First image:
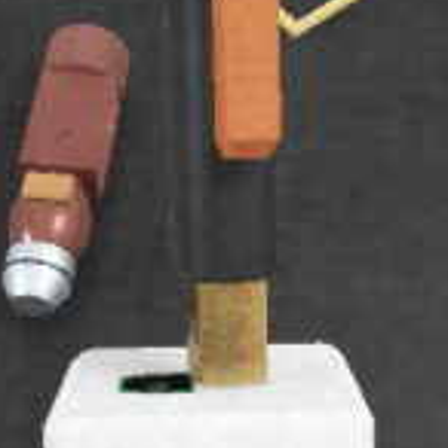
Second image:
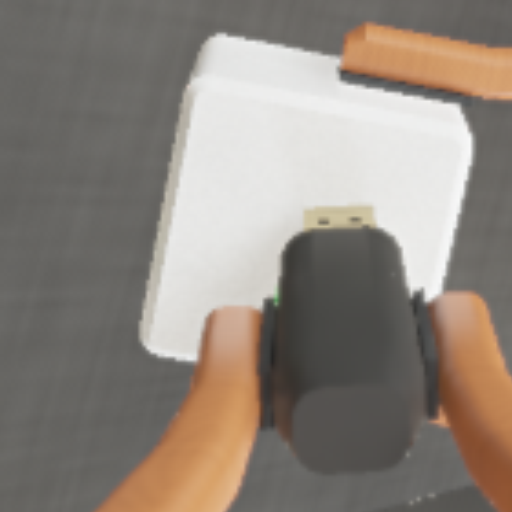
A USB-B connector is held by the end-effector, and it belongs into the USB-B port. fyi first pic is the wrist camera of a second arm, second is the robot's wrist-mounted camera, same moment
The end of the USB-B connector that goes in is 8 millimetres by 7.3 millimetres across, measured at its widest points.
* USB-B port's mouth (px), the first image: (156, 383)
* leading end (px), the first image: (226, 379)
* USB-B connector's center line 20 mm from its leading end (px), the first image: (222, 201)
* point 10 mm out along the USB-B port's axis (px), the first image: (153, 296)
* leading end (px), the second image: (340, 235)
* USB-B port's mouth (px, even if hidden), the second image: (315, 295)
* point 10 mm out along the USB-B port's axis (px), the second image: (315, 328)
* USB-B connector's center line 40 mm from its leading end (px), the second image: (348, 382)
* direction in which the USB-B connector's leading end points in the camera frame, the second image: [-0.06, -0.22, 0.97]
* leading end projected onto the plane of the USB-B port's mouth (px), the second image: (339, 234)
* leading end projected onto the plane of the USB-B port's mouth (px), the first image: (226, 384)

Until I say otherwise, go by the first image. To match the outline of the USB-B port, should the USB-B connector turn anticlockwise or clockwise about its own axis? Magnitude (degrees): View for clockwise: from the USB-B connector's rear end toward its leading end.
clockwise, 14.5°

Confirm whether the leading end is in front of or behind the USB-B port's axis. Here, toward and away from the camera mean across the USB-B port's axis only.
in front

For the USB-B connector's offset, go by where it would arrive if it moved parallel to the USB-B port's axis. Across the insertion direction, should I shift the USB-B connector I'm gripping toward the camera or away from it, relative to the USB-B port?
I should shift it away from the camera.
